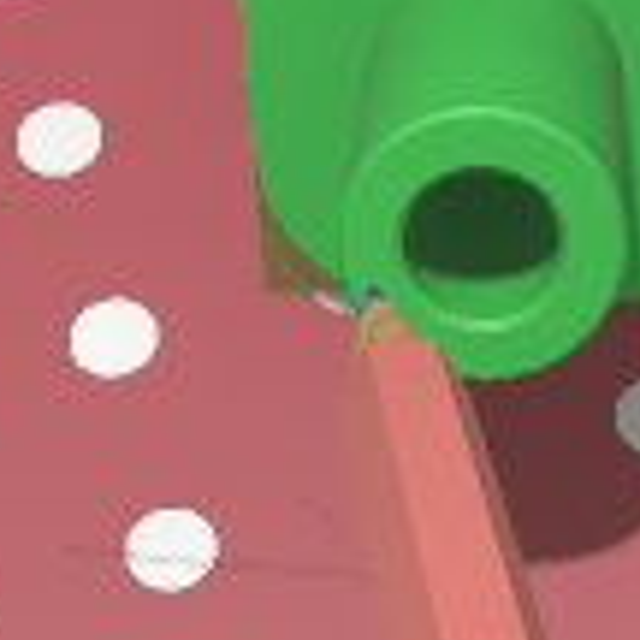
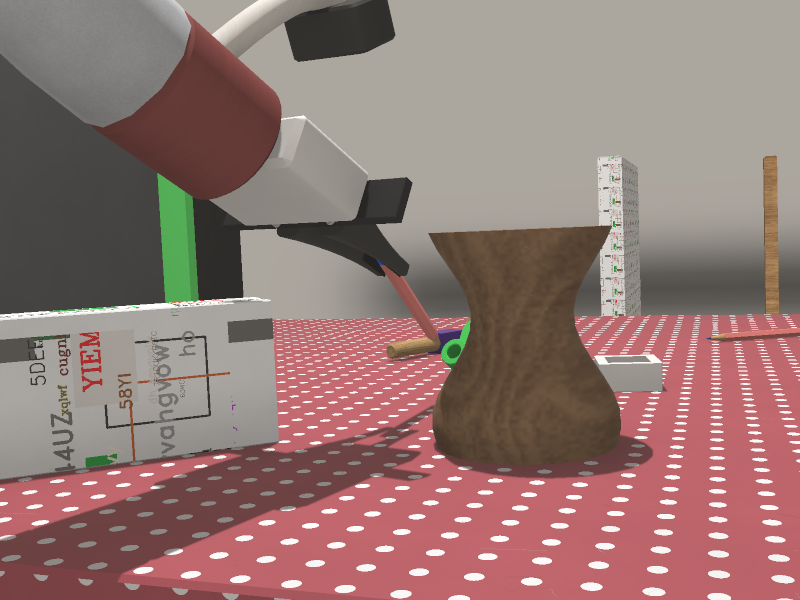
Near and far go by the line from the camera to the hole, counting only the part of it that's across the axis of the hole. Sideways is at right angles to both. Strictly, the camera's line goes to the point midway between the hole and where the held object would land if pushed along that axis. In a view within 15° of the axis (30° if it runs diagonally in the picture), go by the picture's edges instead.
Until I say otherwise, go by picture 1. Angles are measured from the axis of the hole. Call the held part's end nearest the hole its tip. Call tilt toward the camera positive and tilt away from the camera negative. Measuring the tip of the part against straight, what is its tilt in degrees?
-4°
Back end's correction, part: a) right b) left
b
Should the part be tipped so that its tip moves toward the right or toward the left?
Its tip should move toward the right.
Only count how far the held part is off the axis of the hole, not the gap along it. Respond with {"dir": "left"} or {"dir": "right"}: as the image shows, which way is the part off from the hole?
{"dir": "left"}
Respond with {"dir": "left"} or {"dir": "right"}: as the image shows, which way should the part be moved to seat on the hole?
{"dir": "right"}
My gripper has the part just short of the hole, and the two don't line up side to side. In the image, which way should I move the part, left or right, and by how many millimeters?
Right, 6 mm
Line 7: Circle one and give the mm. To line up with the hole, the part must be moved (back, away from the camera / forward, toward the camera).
Forward, toward the camera, 1 mm
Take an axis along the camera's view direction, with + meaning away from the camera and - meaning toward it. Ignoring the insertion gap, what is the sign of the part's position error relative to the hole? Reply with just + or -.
+
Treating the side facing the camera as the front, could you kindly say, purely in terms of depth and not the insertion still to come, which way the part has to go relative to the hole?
Toward the front
